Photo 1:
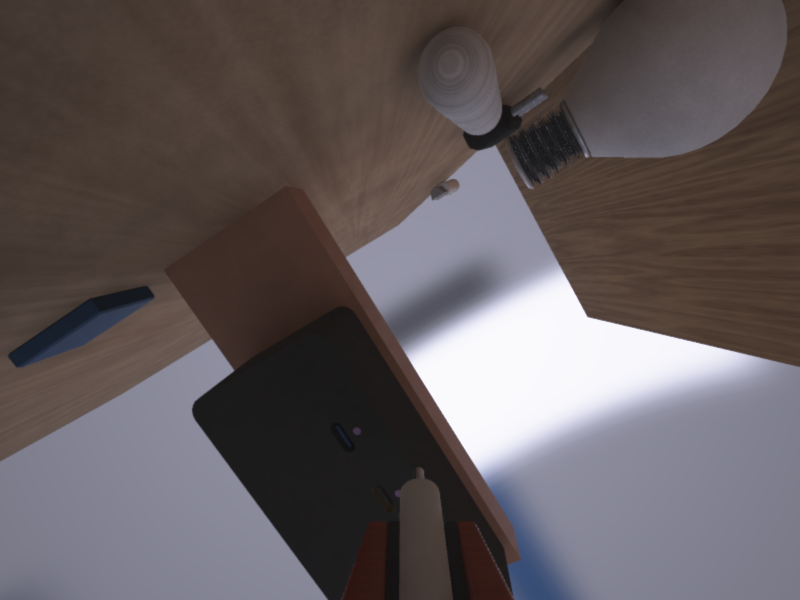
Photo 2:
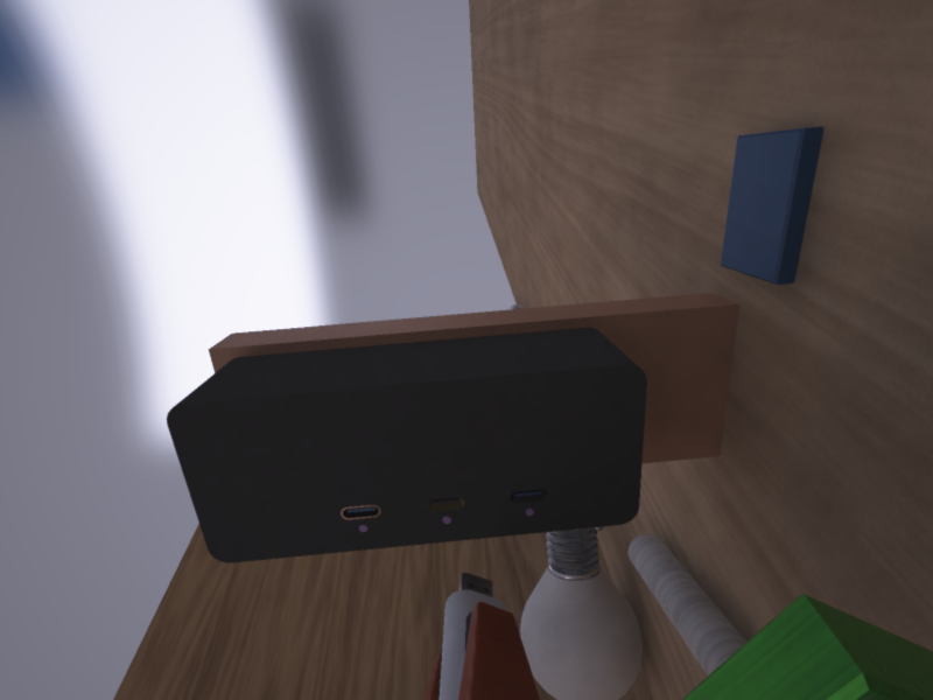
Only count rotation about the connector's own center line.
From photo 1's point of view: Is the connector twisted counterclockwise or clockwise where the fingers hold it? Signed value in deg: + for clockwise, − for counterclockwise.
-4

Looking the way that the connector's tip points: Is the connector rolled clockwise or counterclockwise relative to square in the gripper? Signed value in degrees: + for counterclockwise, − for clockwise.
4

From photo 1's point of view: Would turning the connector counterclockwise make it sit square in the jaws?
no
